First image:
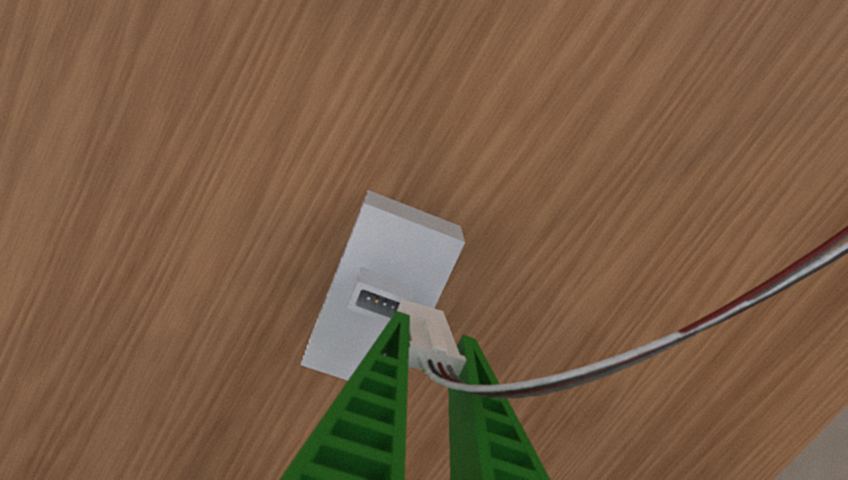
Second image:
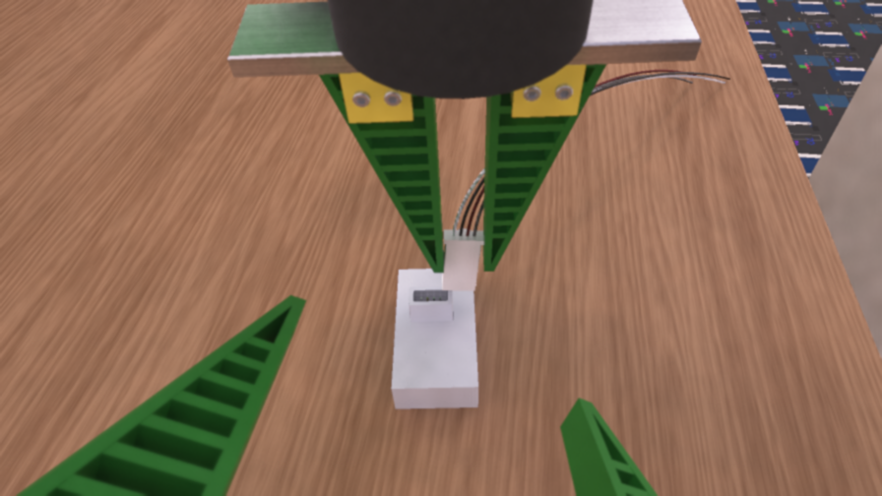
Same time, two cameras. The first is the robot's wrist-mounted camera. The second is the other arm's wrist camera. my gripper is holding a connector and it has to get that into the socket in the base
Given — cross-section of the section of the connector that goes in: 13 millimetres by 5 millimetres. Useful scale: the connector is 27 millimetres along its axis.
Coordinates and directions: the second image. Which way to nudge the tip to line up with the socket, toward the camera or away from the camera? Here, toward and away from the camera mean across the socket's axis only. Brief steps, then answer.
The second image: tip at (458, 286), socket at (430, 295)
The first image: tip at (419, 312), socket at (380, 305)
Let g be the gap along the axis, d the offset away from the second image's camera, and s the offset to the right in the second image
s ≈ 11.1 mm
In the second image it looks 2.6 mm out along the axis: 0.62 g + 0.78 d - 0.03 s = 2.6
In the first image it looks 0.9 mm out along the axis: 0.45 g - 0.87 d + 0.21 s = 0.9
Solving: g = 1.6 mm, d = 2.5 mm
So: toward

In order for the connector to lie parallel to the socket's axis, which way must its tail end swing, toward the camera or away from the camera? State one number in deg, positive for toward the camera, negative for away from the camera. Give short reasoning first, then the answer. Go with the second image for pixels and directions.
Tip at (458, 286)
20 mm back along its center line: (462, 249)
If it were straight, that would be at (457, 252)
The difference has a component of 2.3 px away from the camera
At about 1.99 px/mm, that's 2.3 / 1.99 = 1.2 mm
Its tail end leans asin(1.2 / 20) = 3° that way, so its tip points toward the camera
So: +3

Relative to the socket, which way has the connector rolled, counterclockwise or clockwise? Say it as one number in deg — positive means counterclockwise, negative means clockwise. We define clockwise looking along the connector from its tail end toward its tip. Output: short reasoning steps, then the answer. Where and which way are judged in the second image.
Across its tip, its midline runs from (441, 286) to (474, 286)
Matched to the socket, that would run from (441, 285) to (474, 287)
So it's rolled about 1° counterclockwise
So: +1

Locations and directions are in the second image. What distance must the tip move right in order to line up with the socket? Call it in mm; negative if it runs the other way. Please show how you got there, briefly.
Tip at (458, 286), socket at (430, 295)
Gap along the axis ≈ 1.7 mm
Pushed straight in, it lands at (458, 289)
Its miss has a component of 28.1 px right
Scale that way ≈ 2.53 px/mm
Offset = 28.1 / 2.53 = 11.1 mm
So: -11.1

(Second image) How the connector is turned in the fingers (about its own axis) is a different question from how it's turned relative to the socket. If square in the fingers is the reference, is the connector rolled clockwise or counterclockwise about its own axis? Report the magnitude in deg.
counterclockwise, 1 degree

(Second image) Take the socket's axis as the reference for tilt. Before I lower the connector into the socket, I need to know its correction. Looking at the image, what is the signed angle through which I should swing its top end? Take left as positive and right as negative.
6°

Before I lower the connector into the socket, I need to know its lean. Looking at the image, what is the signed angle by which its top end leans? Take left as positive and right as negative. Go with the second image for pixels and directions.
-6°
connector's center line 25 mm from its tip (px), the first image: (433, 357)
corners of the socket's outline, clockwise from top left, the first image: (361, 288), (406, 304), (399, 321), (354, 305)
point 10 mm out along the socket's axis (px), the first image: (378, 321)
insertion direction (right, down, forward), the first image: [-0.04, -0.33, 0.94]
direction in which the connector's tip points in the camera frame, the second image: [-0.06, 0.72, 0.69]
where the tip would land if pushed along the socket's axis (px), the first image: (419, 309)

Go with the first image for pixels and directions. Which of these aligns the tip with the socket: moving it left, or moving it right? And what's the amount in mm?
left, 11.3 mm
